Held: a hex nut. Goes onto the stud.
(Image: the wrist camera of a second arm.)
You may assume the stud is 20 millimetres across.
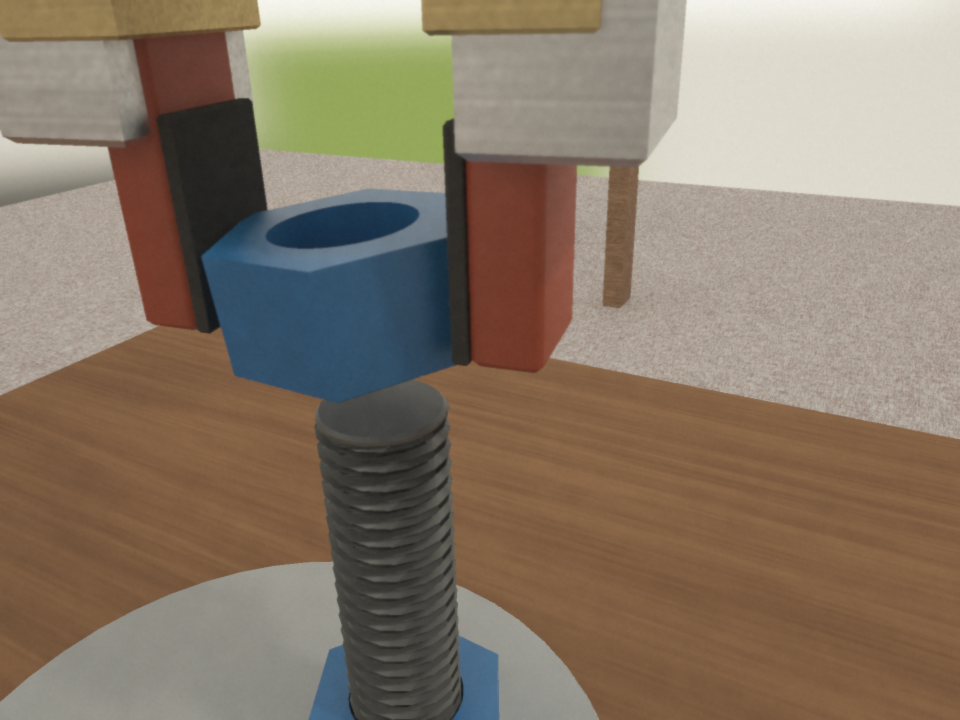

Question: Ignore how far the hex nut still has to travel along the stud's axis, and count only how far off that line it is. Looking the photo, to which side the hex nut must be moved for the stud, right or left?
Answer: Right
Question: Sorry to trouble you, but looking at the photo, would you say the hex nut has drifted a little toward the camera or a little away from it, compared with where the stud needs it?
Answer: away
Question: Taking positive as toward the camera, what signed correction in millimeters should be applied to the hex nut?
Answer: +2 mm
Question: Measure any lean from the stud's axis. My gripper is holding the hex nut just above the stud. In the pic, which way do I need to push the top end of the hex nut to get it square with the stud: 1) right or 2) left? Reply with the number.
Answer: 1
